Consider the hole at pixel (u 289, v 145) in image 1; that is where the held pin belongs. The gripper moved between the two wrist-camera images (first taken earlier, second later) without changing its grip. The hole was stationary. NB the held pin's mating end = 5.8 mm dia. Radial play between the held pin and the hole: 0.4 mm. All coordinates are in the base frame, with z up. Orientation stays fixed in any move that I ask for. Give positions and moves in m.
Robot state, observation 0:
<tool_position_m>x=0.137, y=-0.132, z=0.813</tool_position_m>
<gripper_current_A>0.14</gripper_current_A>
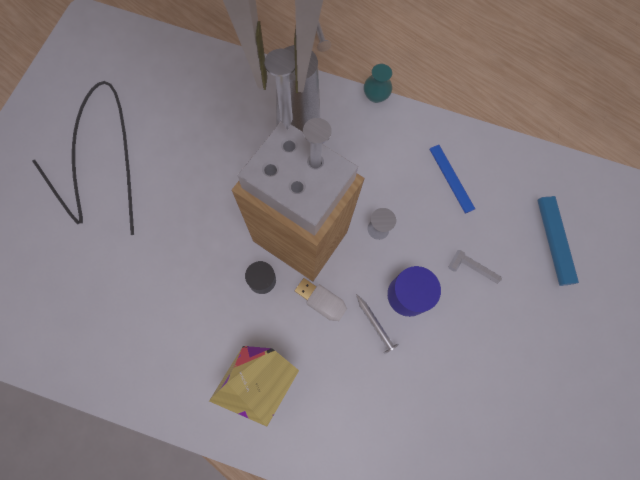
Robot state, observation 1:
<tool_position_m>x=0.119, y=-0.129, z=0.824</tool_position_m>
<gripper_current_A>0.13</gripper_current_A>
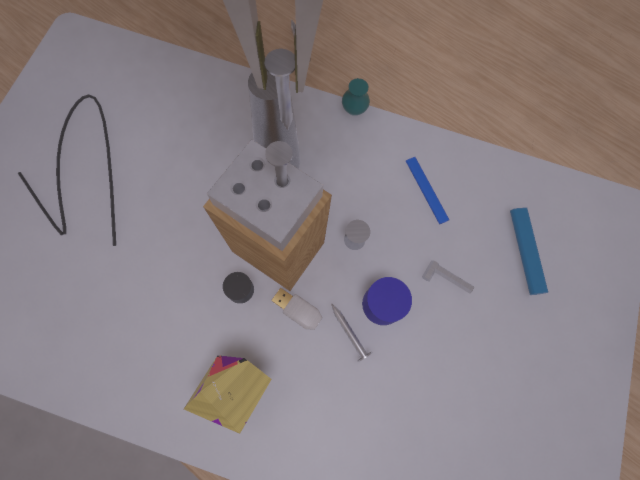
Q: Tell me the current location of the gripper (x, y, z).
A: x=0.119, y=-0.129, z=0.824
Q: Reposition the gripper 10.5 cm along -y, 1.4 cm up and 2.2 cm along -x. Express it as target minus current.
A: x=-0.022, y=-0.105, z=0.014
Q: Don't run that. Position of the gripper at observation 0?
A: x=0.137, y=-0.132, z=0.813
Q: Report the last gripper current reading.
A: 0.13 A
